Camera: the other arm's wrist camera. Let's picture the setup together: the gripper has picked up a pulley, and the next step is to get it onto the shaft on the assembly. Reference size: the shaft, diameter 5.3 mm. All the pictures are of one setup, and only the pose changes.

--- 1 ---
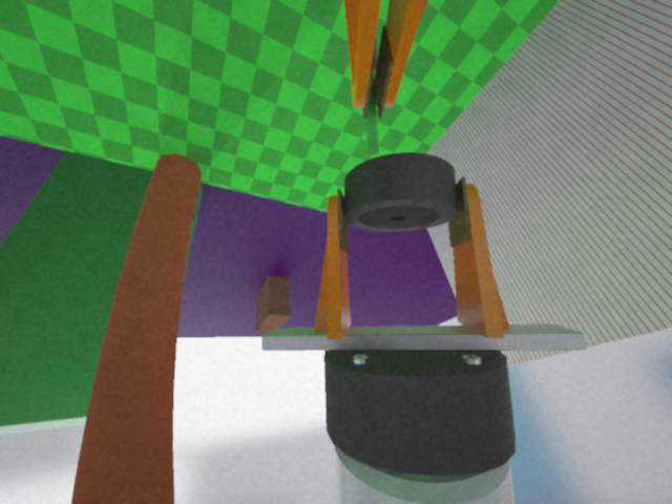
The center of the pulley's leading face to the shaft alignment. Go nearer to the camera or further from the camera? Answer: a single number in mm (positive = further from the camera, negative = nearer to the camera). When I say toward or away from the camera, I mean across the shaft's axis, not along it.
0.1
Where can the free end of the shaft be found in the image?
[373, 151]
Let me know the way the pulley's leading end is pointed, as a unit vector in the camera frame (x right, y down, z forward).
[0.02, -0.99, 0.17]
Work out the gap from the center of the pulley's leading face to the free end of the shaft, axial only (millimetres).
14.1 mm

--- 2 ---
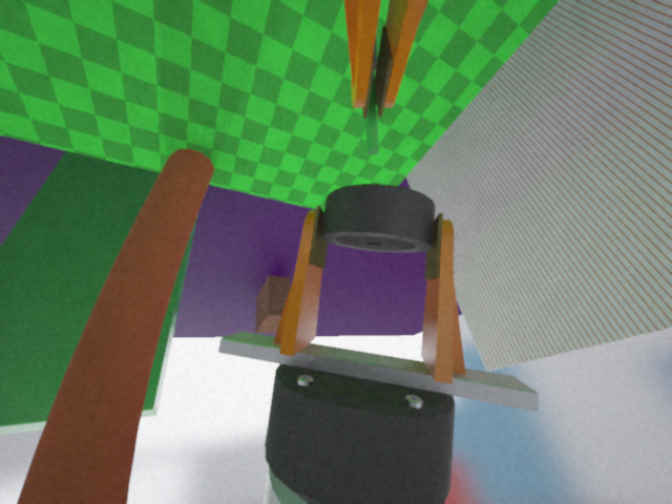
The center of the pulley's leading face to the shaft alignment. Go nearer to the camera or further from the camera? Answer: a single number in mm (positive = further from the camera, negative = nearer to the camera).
1.1
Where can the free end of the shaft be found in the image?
[373, 151]
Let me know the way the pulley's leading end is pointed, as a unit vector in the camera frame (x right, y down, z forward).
[0.12, -0.99, 0.12]
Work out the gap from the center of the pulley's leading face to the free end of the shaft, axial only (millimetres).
24.2 mm

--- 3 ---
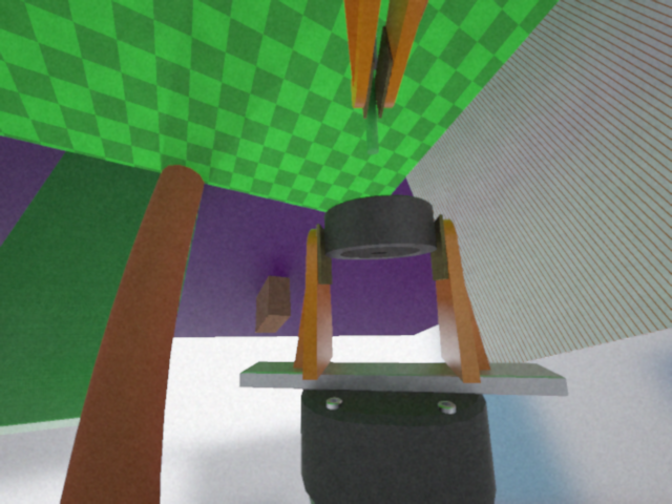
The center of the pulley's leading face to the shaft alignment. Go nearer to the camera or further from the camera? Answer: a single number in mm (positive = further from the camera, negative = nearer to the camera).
0.0
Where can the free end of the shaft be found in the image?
[373, 151]
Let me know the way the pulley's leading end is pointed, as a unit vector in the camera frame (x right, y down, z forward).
[-0.04, -0.99, 0.15]
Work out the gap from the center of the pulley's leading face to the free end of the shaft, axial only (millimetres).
27.7 mm
